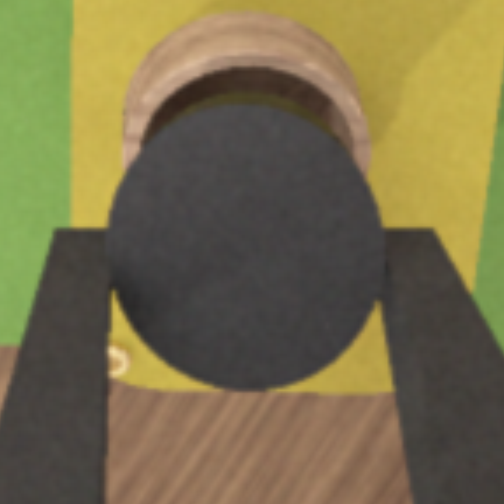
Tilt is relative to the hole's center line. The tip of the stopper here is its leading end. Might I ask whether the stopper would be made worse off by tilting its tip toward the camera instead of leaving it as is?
No
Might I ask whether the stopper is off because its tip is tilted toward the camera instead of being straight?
No
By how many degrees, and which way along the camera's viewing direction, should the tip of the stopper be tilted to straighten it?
27° toward the camera
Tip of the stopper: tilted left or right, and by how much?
Right by 3°
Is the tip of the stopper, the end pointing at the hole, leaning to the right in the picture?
Yes
